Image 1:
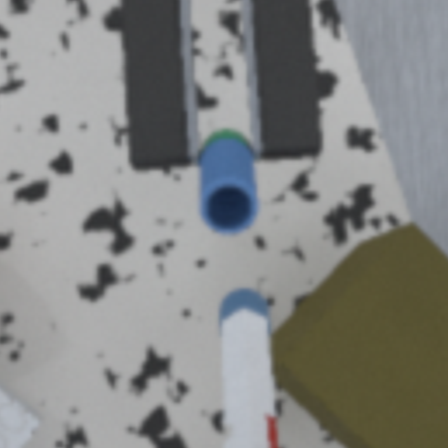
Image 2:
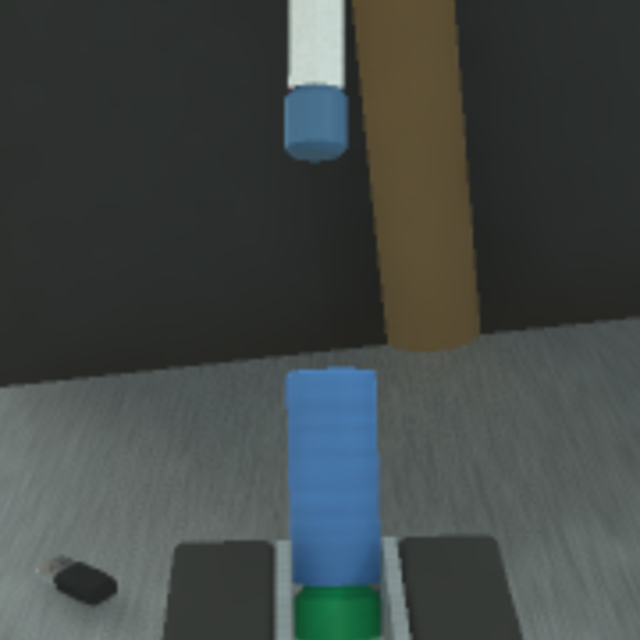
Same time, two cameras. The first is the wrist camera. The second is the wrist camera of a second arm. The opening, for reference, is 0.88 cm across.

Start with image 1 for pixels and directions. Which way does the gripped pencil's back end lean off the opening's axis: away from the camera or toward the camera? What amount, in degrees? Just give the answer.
0 deg
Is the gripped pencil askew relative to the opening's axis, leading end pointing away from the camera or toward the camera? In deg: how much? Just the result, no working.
0 deg
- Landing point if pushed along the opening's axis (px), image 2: (318, 376)
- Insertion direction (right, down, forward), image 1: [-0.12, -0.40, 0.91]
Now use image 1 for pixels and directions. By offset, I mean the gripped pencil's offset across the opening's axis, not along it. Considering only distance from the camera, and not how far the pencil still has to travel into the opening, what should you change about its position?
Move it closer to the camera
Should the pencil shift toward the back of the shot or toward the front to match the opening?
Toward the front
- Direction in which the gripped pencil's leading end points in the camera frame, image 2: [0.02, 1.00, -0.09]
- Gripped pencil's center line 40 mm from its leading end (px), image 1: (250, 426)
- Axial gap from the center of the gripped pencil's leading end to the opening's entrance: 29.6 mm
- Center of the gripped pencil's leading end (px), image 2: (315, 155)
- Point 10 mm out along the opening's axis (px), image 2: (329, 292)
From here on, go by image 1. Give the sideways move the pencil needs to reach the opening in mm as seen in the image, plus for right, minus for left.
-1.6 mm
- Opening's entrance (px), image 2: (331, 371)
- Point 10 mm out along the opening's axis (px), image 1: (229, 226)
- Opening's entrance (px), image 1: (228, 207)
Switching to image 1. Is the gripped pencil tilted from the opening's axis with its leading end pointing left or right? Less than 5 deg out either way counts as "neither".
neither
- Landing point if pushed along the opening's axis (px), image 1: (239, 243)
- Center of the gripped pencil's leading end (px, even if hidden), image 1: (244, 308)
